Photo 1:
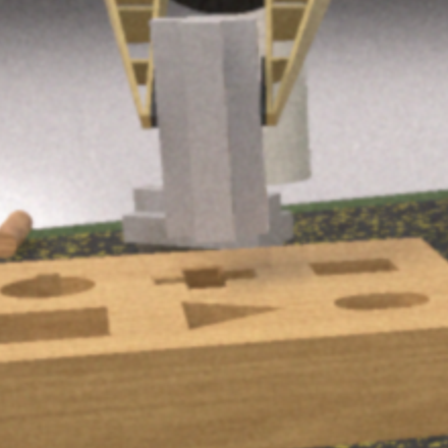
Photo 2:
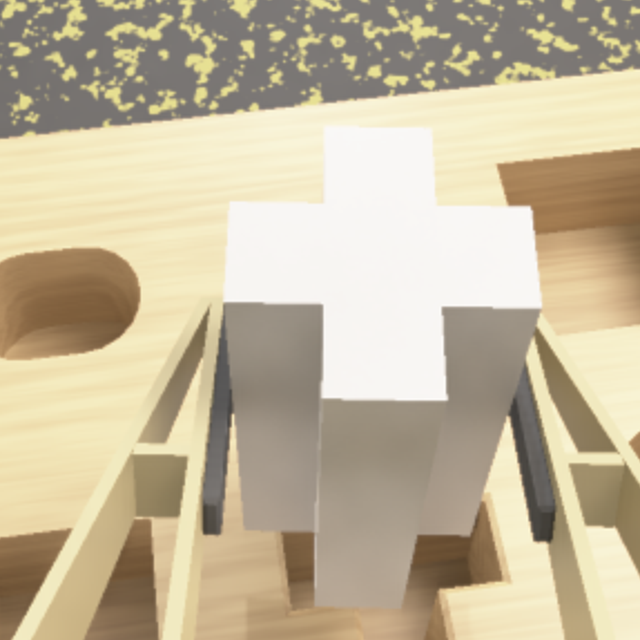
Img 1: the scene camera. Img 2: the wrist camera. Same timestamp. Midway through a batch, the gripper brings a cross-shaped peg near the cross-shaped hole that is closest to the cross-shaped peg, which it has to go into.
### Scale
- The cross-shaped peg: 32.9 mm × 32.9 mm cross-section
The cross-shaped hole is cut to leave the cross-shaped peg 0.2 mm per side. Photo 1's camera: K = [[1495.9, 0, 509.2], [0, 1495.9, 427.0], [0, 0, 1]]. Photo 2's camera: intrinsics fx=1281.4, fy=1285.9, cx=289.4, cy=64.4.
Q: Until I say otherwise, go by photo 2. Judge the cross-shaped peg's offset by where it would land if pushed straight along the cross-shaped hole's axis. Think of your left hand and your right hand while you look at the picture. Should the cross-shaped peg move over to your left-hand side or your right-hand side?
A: It should move over to the right-hand side.
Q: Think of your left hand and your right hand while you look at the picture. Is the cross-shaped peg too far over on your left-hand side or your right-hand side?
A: It's too far over on the left-hand side.
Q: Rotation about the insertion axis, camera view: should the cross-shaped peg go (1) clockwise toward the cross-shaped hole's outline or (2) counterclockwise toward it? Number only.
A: 2
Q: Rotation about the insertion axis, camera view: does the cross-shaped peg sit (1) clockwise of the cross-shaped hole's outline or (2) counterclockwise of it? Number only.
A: 1
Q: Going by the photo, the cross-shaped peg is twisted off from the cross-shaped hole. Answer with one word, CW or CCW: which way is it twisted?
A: CW
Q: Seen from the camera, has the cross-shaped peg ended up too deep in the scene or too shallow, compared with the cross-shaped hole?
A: Too deep
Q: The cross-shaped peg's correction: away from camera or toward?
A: Toward the camera.
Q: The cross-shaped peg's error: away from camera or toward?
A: Away from the camera.
